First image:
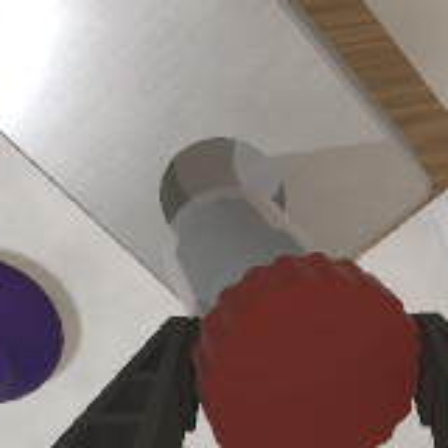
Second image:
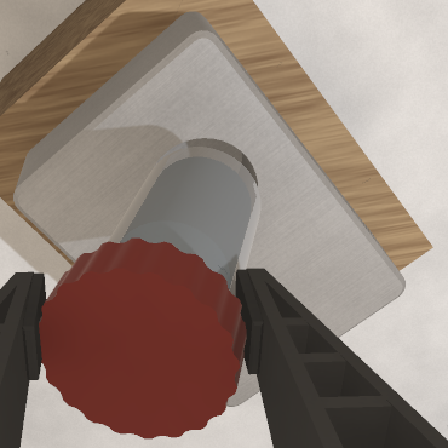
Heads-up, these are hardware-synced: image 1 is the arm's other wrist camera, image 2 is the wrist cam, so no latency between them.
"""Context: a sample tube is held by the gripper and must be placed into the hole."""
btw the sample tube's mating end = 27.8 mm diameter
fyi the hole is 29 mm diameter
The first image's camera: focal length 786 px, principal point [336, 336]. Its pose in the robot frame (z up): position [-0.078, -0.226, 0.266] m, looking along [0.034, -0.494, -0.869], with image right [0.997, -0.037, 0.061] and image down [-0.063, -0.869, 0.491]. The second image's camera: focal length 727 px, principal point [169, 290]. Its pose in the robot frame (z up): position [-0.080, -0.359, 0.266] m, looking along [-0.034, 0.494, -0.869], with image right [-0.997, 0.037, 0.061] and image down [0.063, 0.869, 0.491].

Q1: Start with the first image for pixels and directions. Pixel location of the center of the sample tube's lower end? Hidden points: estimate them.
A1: [228, 247]
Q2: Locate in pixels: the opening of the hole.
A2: [223, 199]
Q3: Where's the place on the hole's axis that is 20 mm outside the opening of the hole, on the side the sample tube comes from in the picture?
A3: [217, 231]
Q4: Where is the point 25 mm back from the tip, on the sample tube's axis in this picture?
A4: [257, 291]
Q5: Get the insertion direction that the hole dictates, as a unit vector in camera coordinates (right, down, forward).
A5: [-0.06, -0.49, 0.87]
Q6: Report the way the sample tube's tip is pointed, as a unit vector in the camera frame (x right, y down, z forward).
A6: [-0.33, -0.42, 0.84]
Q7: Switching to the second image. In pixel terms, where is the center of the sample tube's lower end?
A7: [202, 201]
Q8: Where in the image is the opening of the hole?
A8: [202, 192]
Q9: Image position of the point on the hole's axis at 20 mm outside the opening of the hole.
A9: [211, 224]
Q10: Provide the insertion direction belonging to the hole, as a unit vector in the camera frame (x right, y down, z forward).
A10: [-0.06, -0.49, 0.87]
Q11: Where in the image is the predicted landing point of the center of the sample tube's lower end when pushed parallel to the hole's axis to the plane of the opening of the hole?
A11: [195, 175]
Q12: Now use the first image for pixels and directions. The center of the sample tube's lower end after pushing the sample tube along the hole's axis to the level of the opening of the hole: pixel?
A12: [232, 218]
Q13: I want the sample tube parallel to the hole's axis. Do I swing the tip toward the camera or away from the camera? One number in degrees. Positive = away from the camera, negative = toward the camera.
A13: -6
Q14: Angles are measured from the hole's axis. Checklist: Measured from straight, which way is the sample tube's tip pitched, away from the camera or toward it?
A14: The tip is pitched 6° away from the camera.
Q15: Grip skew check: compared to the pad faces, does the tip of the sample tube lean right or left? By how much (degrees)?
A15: left, 16 degrees
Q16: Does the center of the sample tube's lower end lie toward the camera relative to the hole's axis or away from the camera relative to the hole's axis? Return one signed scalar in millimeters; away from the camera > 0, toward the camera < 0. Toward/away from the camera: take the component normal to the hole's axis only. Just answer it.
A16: 4.2
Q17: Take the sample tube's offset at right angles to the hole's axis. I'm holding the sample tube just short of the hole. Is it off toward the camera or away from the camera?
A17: It's off away from the camera.
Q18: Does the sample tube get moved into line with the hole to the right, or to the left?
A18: left
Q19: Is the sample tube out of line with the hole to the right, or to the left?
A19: right
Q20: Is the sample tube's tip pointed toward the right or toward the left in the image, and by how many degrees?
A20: Toward the left, 15°
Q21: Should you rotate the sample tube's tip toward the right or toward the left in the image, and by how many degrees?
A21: Toward the right, 15°
